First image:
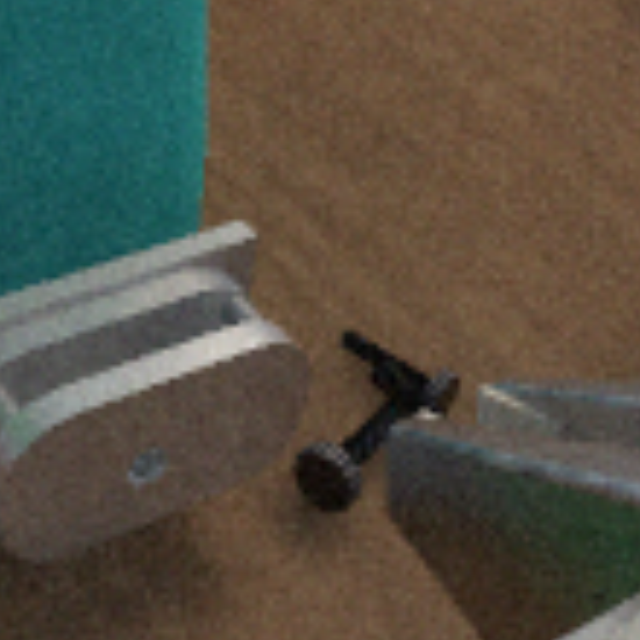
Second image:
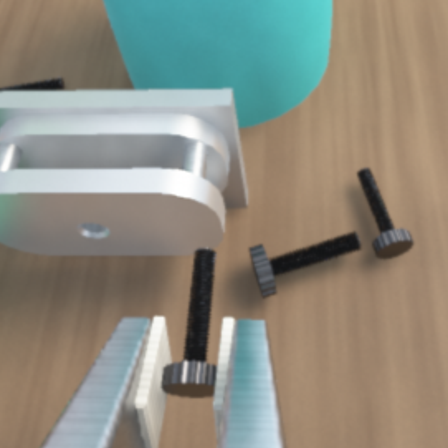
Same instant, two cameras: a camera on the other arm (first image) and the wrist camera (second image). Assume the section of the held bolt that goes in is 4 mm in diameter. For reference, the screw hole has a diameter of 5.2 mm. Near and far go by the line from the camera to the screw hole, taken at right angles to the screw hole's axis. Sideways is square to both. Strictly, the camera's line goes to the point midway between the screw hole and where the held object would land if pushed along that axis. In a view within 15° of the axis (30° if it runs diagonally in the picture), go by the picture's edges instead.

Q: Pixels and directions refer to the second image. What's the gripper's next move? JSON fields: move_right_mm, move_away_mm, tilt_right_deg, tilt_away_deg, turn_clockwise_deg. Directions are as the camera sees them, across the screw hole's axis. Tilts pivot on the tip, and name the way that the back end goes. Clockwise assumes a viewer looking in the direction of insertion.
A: {"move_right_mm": -21.6, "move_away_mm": 24.2, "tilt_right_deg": 0, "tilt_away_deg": 0, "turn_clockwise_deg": 0}
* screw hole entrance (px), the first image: (149, 466)
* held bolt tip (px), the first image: (378, 370)
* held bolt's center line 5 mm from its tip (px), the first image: (401, 392)
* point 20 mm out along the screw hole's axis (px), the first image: (227, 562)
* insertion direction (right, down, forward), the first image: [-0.49, -0.64, 0.60]
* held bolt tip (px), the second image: (205, 252)
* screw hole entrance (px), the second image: (93, 230)
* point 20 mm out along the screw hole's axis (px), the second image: (72, 324)
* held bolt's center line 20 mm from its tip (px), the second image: (193, 371)
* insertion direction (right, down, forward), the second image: [0.02, -0.80, 0.60]
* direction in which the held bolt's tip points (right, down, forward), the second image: [0.02, -0.80, 0.60]
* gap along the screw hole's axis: 13 mm
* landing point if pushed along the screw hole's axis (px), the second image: (211, 188)
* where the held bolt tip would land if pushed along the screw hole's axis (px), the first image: (321, 315)
